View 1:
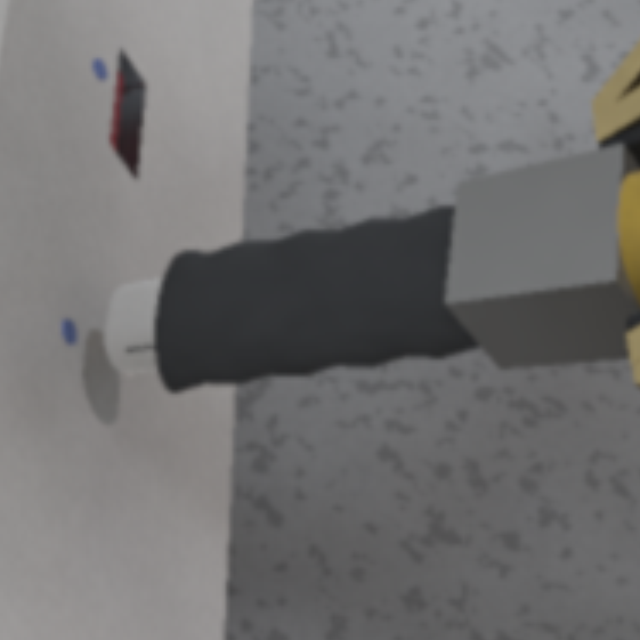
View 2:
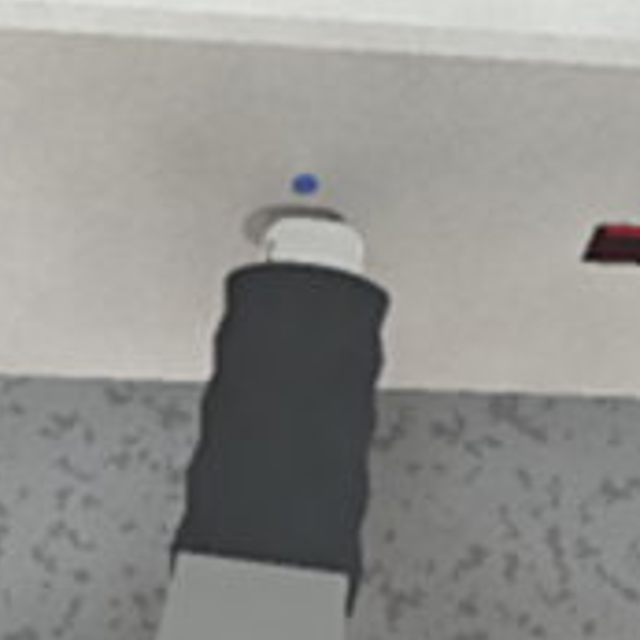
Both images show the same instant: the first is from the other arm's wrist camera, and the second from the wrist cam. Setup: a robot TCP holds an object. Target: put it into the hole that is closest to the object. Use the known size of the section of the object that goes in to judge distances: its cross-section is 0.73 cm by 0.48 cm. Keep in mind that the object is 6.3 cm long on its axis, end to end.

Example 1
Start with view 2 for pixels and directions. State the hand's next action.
Tilt the object's rear end 9 degrees to the right and 4 degrees away from the viewer, pivoting on its tip. Roll it 5 degrees clockwise, as seen from its rear end. Move the object 1.5 mm to the left and 3.2 mm away from the viewer. Then slide it straight in.

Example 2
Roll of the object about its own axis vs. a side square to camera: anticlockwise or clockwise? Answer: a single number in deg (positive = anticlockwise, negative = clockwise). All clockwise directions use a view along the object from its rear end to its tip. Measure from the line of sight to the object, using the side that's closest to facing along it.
3
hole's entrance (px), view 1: [102, 376]
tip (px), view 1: [123, 329]
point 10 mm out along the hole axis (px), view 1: [216, 346]
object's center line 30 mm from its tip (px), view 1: [486, 273]
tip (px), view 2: [314, 239]
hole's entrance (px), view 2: [294, 229]
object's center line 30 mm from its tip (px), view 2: [259, 608]
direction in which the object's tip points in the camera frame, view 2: [0.13, -0.68, 0.72]
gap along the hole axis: 3.7 mm
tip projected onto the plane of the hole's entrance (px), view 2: [312, 202]
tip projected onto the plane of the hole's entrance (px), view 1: [82, 341]
